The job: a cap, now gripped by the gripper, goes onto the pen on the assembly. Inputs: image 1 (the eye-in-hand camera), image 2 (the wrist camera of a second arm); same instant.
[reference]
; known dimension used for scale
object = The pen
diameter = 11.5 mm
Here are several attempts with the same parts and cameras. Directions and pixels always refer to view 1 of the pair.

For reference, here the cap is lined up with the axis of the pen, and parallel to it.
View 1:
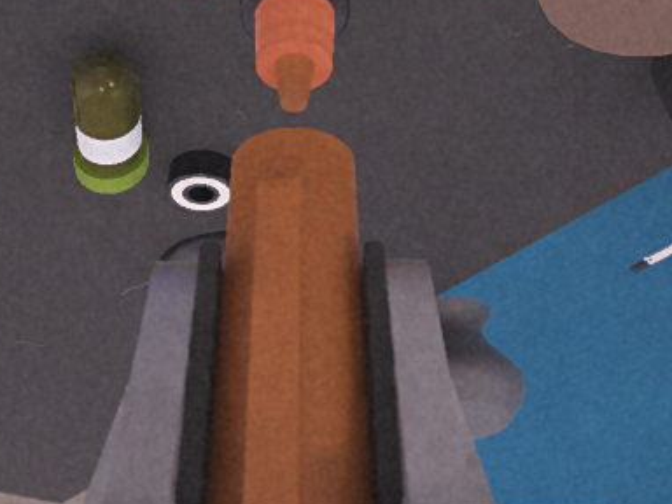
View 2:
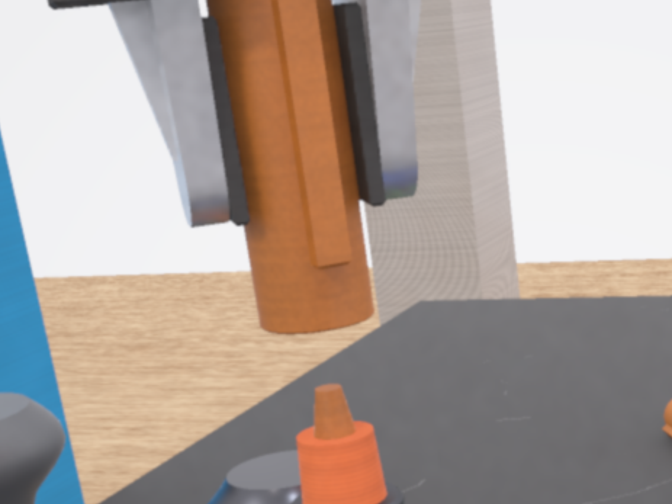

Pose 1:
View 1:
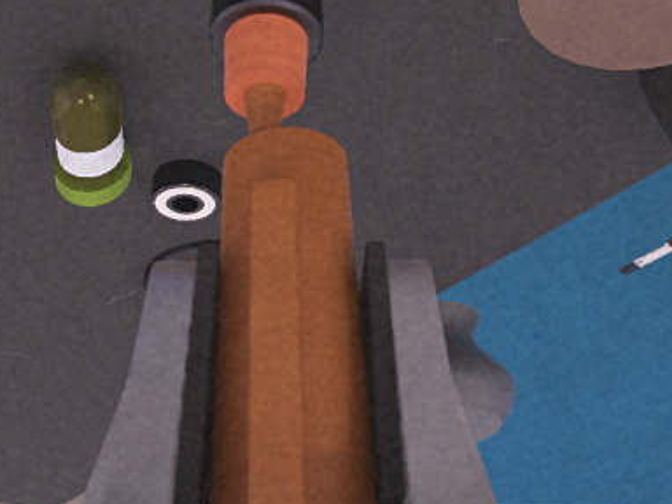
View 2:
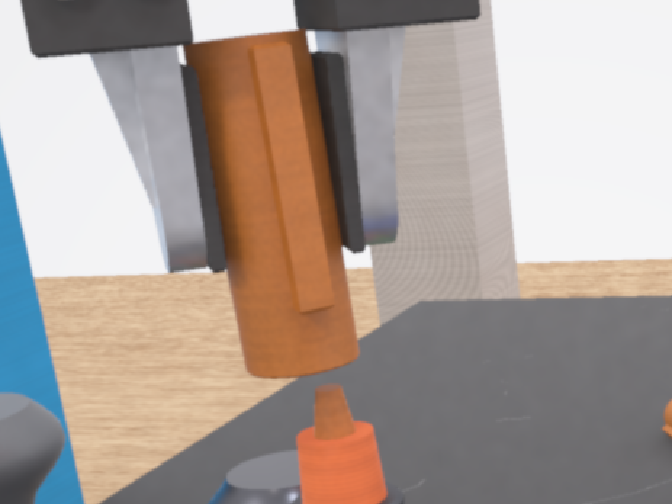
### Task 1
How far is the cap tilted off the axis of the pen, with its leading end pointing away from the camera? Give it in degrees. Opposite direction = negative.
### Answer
-0.4
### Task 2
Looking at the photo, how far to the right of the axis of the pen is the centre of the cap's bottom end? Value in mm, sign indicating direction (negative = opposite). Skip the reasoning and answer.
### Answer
2.7
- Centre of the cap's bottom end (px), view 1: (285, 162)
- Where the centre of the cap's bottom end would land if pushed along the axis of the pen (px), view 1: (285, 135)

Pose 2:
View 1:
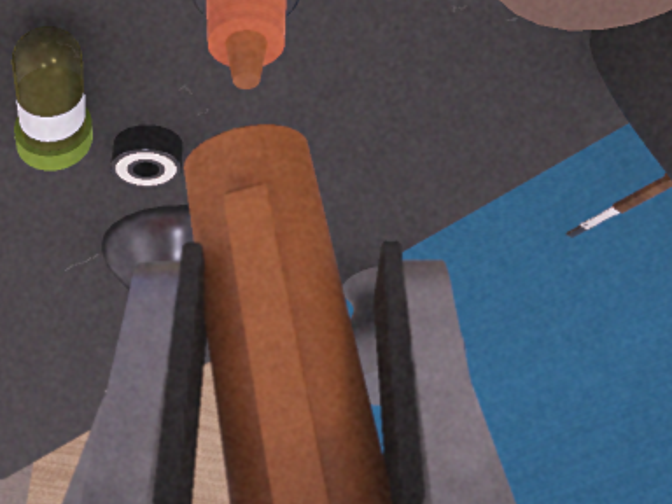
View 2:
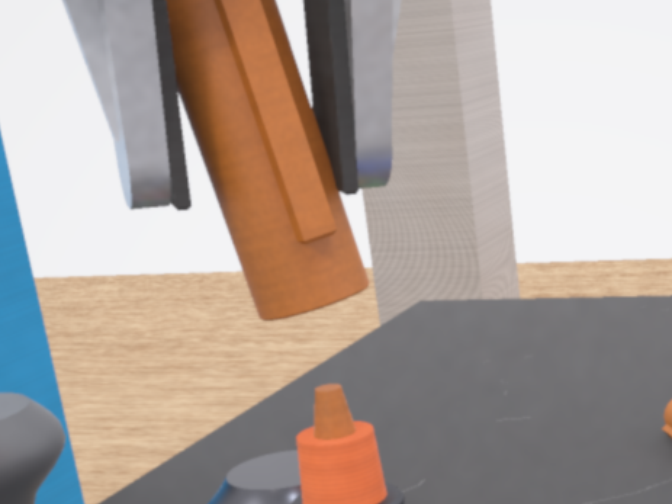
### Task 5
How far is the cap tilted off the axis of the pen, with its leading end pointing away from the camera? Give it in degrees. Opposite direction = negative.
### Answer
-5.9
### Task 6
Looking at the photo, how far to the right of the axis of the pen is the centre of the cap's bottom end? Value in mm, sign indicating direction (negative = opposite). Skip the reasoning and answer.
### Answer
0.0
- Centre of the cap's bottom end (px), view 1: (246, 156)
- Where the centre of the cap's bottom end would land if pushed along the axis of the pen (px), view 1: (246, 79)
